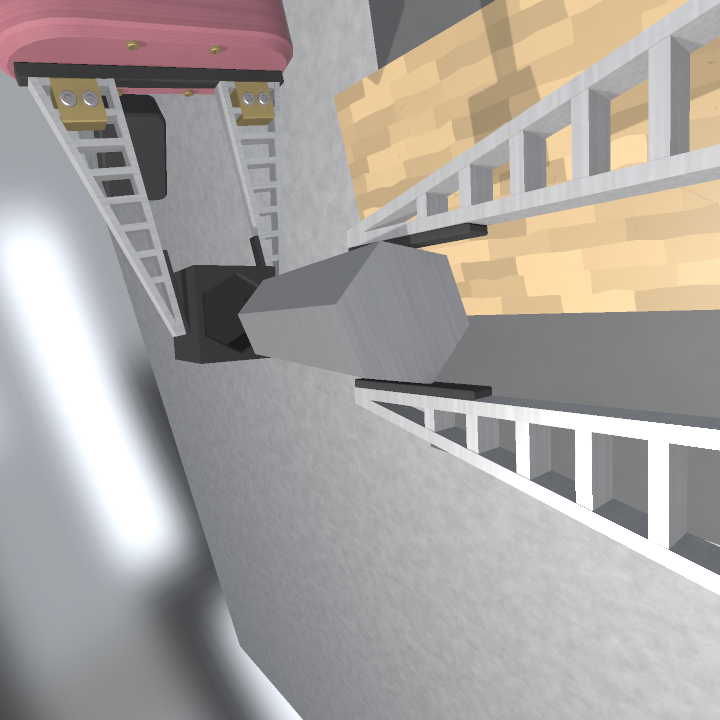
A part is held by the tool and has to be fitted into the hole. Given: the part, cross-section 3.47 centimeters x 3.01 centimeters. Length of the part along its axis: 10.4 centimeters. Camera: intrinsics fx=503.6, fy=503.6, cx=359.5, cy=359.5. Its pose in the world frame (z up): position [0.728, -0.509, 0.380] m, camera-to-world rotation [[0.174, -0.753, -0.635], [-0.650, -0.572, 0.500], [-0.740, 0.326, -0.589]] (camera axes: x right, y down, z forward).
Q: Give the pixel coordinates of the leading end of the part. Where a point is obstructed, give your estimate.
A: (279, 319)
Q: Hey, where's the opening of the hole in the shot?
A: (239, 313)
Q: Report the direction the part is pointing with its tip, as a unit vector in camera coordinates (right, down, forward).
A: [-0.42, -0.06, 0.91]
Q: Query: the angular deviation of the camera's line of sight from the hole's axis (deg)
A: 20°
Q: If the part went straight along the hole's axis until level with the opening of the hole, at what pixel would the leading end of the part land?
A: (252, 321)
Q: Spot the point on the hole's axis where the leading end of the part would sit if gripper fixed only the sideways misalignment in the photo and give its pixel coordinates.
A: (265, 311)
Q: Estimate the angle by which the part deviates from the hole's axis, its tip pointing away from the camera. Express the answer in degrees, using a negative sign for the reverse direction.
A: +9
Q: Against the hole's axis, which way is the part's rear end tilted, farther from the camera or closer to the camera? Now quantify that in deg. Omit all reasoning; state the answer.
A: Closer, 9°
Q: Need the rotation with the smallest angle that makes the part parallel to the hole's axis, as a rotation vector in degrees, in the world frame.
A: [7, 5, -2]
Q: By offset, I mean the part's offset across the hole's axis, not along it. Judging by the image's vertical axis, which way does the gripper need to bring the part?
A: Up
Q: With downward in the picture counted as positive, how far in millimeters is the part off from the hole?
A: +4 mm
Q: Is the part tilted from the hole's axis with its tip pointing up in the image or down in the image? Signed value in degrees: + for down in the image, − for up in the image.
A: 0
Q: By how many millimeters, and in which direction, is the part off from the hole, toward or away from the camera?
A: 6 mm away from the camera
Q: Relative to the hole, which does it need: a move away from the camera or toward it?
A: toward
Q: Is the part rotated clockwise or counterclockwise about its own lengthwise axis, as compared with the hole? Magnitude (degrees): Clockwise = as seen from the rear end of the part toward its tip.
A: Counterclockwise, 20°
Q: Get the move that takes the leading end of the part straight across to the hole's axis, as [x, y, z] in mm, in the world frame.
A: [3.9, 3.5, 5.1]
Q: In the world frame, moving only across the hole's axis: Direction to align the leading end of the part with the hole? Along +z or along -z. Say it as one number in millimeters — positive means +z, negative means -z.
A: +5
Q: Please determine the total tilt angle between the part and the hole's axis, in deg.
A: 9°
